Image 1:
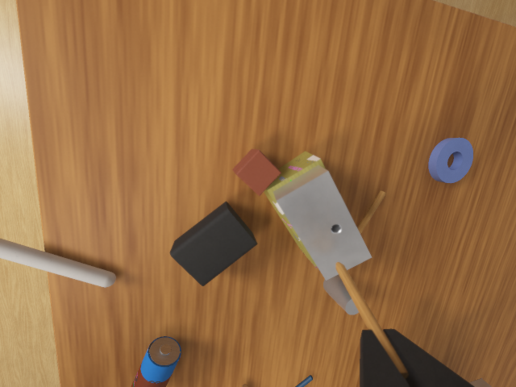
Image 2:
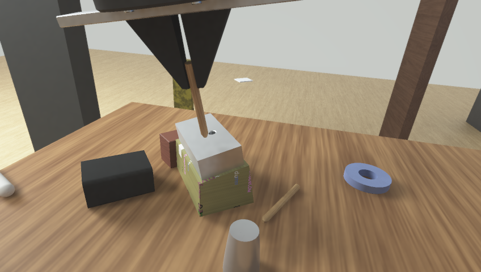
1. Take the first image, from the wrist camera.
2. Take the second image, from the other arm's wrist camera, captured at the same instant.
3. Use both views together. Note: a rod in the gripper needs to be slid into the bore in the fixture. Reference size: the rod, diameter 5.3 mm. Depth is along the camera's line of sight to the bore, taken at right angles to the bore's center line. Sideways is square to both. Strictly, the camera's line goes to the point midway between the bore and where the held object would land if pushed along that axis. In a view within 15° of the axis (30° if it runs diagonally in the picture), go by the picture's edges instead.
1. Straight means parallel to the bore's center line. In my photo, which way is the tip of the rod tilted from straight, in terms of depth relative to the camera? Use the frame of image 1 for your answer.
Toward the camera
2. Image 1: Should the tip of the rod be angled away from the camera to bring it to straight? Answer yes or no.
yes
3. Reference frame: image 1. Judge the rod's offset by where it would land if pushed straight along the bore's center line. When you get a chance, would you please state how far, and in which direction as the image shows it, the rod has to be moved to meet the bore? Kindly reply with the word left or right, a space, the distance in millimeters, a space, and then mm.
right 11.4 mm
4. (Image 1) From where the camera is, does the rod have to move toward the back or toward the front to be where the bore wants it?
front
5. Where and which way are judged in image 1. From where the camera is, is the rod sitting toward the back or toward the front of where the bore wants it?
back
